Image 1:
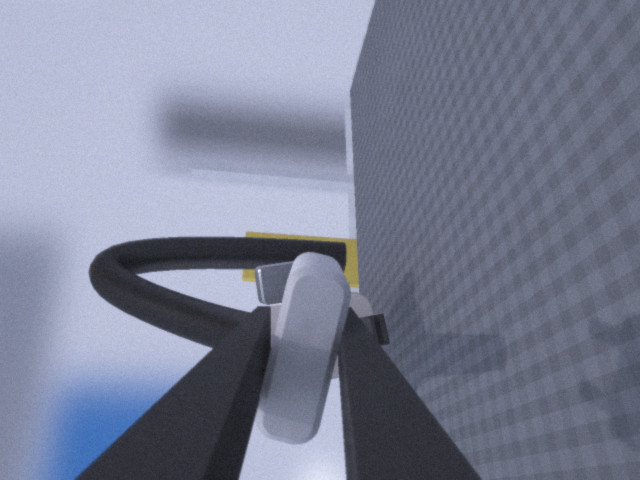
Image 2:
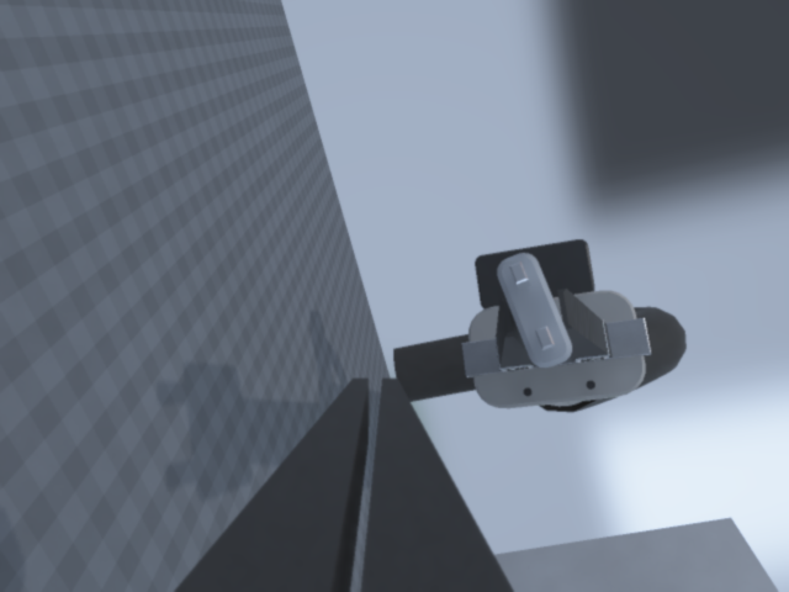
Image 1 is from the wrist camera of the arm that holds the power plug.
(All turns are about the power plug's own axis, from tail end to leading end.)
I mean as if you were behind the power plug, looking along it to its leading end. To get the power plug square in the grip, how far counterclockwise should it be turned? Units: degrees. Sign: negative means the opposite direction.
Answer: 13

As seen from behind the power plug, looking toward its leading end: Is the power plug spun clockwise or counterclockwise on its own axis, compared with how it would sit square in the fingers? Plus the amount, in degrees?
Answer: 13° clockwise

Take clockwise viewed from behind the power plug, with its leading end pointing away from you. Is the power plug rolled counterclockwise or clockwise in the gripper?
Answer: clockwise

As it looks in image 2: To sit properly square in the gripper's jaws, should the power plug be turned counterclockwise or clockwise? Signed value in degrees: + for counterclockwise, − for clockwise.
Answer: -13
